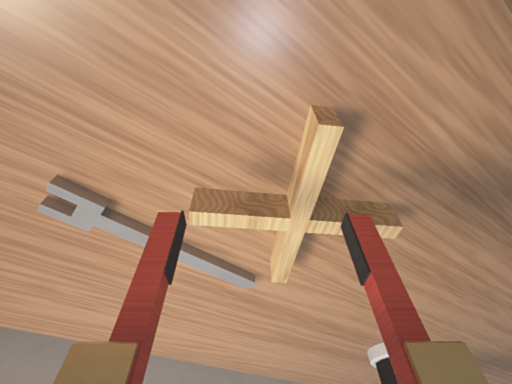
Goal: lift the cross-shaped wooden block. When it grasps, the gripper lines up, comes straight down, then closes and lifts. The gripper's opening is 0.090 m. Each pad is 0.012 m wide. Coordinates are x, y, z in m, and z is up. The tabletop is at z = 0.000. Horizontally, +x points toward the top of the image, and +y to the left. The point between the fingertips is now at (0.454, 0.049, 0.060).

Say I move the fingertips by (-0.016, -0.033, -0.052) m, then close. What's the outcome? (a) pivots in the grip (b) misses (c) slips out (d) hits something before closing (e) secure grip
e

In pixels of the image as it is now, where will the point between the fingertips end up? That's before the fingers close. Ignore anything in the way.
(304, 182)

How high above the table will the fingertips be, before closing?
0.008 m

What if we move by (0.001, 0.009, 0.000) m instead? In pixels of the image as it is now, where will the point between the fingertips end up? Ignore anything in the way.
(248, 218)

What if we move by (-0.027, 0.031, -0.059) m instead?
(222, 188)
